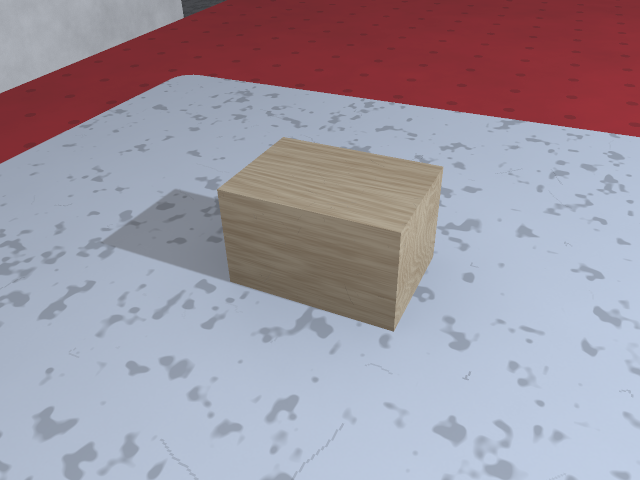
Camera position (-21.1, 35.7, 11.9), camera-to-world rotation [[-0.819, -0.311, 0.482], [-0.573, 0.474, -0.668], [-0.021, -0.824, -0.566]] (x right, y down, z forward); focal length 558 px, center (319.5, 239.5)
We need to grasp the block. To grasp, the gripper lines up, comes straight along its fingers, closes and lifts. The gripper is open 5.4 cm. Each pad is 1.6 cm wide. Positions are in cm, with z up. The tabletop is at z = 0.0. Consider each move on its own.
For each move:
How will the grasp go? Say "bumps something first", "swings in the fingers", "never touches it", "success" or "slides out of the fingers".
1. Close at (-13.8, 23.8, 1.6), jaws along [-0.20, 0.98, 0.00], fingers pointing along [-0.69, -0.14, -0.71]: bumps something first
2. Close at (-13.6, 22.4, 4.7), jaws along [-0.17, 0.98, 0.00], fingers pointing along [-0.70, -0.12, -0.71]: never touches it
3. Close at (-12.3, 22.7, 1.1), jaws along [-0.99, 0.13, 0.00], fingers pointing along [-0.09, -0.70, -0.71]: bumps something first
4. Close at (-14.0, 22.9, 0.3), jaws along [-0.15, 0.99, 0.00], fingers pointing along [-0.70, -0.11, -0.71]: bumps something first
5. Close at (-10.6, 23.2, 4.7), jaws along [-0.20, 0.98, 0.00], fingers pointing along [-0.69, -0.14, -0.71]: never touches it
